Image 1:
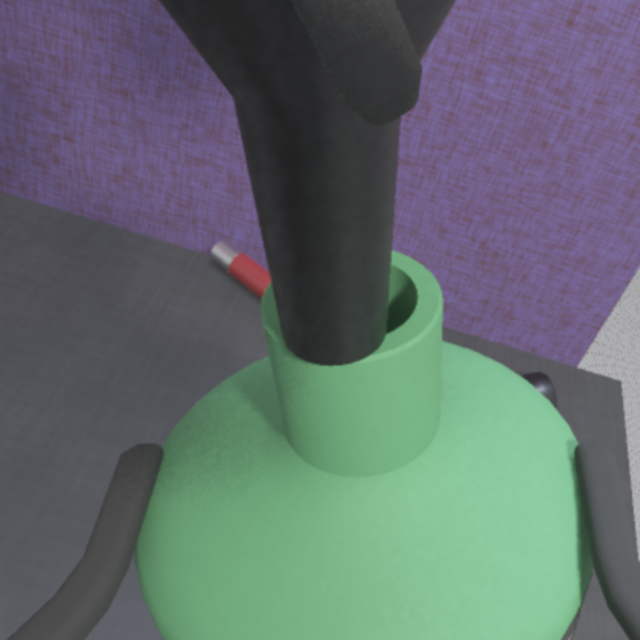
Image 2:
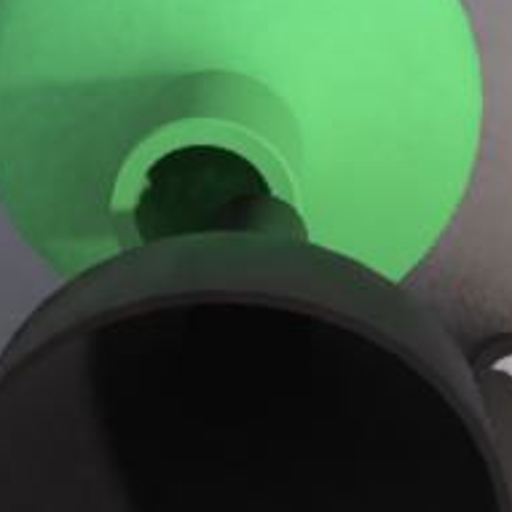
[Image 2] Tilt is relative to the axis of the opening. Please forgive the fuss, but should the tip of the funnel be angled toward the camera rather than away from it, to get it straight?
Yes
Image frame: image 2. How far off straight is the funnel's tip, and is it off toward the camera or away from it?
1.9°, away from the camera
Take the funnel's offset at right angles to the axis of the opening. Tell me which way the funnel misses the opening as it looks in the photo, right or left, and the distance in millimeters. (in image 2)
Right, 5.7 millimeters
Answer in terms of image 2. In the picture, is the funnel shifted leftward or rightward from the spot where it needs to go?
It's shifted rightward.
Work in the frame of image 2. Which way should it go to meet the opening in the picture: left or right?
Left
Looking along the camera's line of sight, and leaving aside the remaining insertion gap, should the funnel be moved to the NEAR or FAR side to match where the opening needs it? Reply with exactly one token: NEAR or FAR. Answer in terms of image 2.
NEAR
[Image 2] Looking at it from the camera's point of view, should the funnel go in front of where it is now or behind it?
front
